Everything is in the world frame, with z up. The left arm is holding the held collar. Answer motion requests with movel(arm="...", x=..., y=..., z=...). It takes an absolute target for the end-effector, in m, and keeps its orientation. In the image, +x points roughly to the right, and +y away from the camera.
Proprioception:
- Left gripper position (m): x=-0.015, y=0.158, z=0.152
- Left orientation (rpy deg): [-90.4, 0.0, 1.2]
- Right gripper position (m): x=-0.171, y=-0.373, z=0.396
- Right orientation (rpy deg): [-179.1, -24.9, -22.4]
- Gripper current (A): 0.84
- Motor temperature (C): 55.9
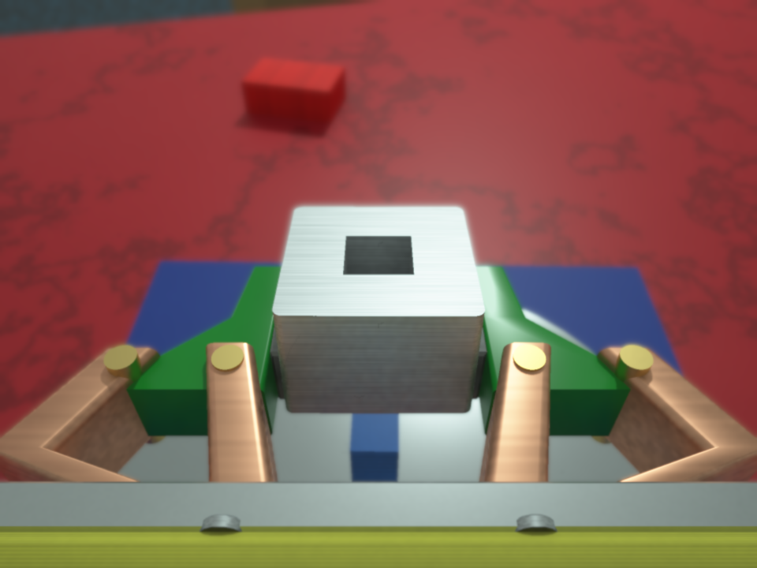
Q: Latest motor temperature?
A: 55.9 C
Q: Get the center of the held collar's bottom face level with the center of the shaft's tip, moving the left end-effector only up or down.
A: movel(arm="left", x=-0.015, y=0.158, z=0.127)
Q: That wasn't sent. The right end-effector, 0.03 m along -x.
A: movel(arm="right", x=-0.201, y=-0.373, z=0.396)
